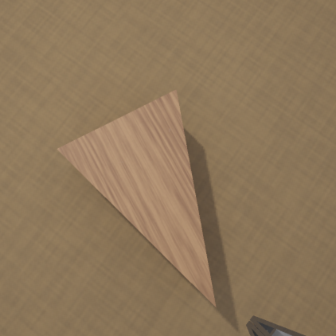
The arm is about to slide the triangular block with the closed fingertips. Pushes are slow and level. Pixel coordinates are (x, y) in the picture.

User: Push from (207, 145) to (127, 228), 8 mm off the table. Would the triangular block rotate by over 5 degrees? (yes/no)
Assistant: yes
